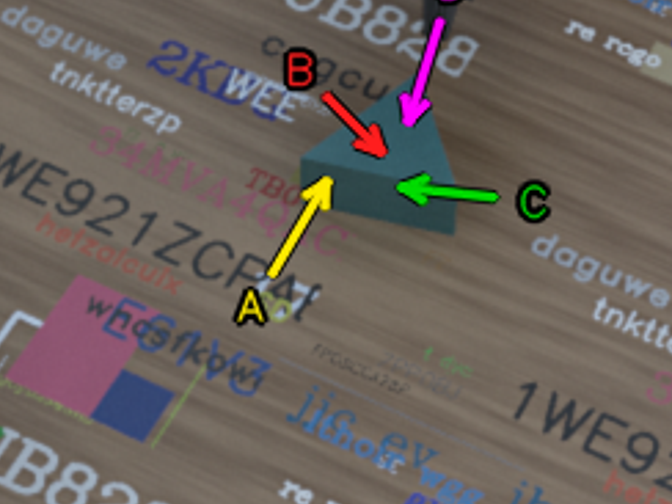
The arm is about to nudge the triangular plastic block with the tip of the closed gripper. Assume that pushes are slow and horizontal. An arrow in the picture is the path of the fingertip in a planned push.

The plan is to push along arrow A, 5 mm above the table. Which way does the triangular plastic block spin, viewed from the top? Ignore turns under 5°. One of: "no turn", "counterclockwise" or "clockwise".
clockwise
